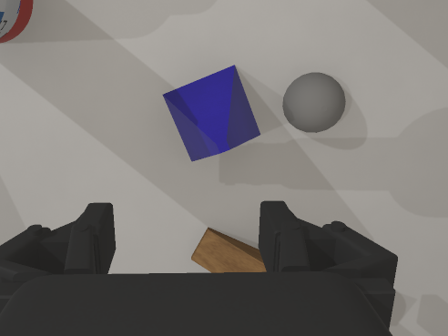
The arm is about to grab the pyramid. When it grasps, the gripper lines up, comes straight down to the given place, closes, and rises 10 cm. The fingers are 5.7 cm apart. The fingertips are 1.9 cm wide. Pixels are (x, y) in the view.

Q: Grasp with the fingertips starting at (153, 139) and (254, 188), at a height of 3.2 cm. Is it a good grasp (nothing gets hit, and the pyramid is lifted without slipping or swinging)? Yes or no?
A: No
